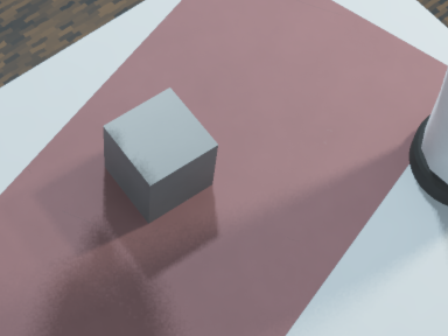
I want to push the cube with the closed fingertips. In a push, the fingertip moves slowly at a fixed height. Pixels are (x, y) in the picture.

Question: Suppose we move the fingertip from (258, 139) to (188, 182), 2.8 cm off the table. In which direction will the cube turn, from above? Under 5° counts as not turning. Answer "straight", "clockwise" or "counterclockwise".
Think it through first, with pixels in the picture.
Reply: In the picture, it goes mostly left.
The center of mass is at (159, 156).
The push's line passes below the center of mass.
Pushing left, below the center of mass, turns it clockwise.
Answer: clockwise
